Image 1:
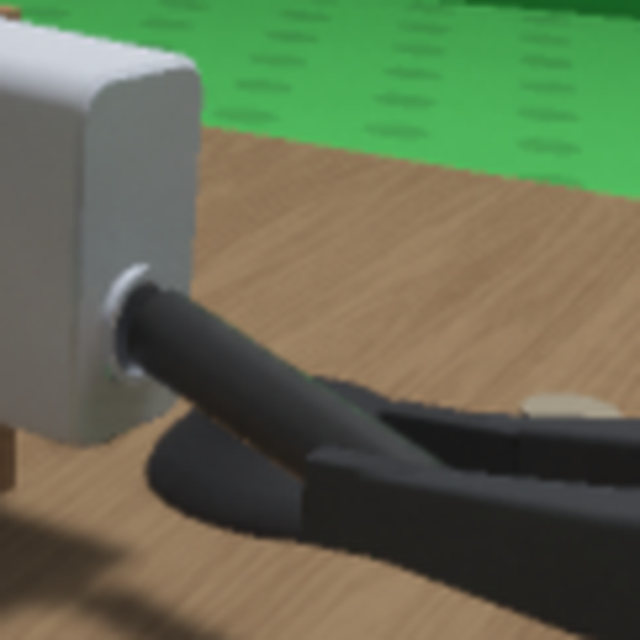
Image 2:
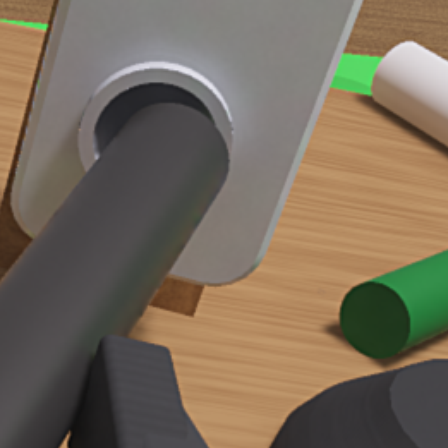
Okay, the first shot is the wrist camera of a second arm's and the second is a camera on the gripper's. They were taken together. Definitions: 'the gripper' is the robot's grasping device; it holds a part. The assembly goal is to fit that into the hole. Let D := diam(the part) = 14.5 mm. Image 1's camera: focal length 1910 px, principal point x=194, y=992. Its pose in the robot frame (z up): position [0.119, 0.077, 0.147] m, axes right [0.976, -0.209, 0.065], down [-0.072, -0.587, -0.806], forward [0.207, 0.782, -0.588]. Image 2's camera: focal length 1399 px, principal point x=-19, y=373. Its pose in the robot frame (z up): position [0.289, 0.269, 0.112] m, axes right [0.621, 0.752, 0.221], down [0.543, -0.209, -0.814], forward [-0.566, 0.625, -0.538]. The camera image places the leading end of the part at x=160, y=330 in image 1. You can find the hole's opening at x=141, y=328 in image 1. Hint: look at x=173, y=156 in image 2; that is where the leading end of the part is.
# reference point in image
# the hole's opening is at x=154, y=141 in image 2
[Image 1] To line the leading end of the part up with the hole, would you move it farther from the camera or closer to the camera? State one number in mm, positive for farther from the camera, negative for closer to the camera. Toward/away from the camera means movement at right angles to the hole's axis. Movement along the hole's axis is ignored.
-2.5

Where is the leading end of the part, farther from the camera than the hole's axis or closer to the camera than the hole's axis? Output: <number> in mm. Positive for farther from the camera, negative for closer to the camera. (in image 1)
2.5

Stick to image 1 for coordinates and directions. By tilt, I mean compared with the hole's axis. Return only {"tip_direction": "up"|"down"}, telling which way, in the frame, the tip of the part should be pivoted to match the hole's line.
{"tip_direction": "down"}

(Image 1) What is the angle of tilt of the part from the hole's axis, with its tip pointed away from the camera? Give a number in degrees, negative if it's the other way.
12

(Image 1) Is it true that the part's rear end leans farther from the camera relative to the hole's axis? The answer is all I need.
no
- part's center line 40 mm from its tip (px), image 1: x=313, y=434
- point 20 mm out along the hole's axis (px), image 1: x=238, y=356
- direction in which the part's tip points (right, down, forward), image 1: [-0.62, -0.59, 0.51]
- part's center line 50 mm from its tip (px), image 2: x=18, y=374
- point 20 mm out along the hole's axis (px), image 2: x=152, y=209
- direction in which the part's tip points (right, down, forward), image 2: [0.41, -0.54, 0.73]
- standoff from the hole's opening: 2.3 mm
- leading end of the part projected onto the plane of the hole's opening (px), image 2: x=173, y=149
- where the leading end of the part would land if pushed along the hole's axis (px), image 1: x=149, y=327

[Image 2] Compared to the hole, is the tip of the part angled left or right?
Right.

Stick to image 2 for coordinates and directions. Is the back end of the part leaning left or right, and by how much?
Left, 17°
